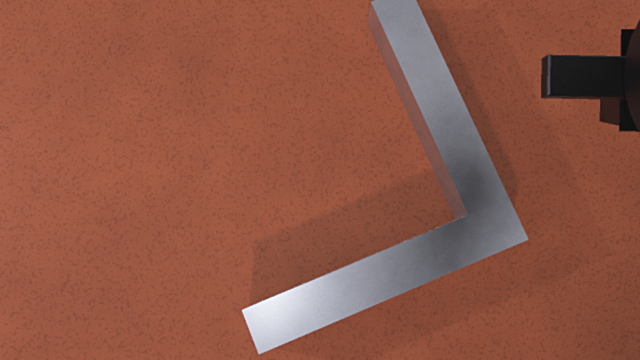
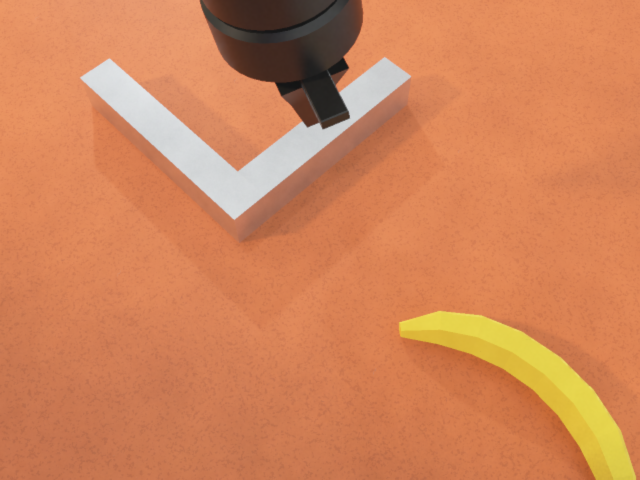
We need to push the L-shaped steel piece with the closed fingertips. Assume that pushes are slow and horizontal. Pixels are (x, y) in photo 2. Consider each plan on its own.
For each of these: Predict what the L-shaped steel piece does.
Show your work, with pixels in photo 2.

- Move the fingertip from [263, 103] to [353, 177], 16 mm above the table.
Center of mass: [244, 141]
Looking along the push, its line passes 31 mm left of the center of mass.
Pushing on the left turns it clockwise.
Answer: It slides, and turns clockwise by about 20° (seen from above).

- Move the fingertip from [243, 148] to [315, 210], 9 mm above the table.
Center of mass: [244, 141]
Looking along the push, its line passes 1 mm right of the center of mass.
That leaves almost no lever to turn it.
Answer: It slides along with almost no turn.

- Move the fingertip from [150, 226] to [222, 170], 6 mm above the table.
Center of mass: [244, 141]
Looking along the push, its line passes 3 mm right of the center of mass.
That leaves almost no lever to turn it.
Answer: It slides along with almost no turn.

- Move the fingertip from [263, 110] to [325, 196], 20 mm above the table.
Center of mass: [244, 141]
Looking along the push, its line passes 23 mm left of the center of mass.
Pushing on the left turns it clockwise.
Answer: It slides, and turns clockwise by about 20° (seen from above).

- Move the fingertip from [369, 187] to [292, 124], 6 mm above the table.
Center of mass: [244, 141]
Looking along the push, its line passes 38 mm right of the center of mass.
Pushing on the right turns it counterclockwise.
Answer: It slides, and turns counterclockwise by about 20° (seen from above).

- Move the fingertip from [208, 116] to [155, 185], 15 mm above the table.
Center of mass: [244, 141]
Looking along the push, its line passes 33 mm right of the center of mass.
Pushing on the right turns it counterclockwise.
Answer: It slides, and turns counterclockwise by about 20° (seen from above).

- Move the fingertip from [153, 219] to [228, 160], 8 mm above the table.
Center of mass: [244, 141]
The line of the push goes through the center of mass.
That leaves almost no lever to turn it.
Answer: It slides along with almost no turn.

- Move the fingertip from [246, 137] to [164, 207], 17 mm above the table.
Center of mass: [244, 141]
The line of the push goes through the center of mass.
That leaves almost no lever to turn it.
Answer: It slides along with almost no turn.
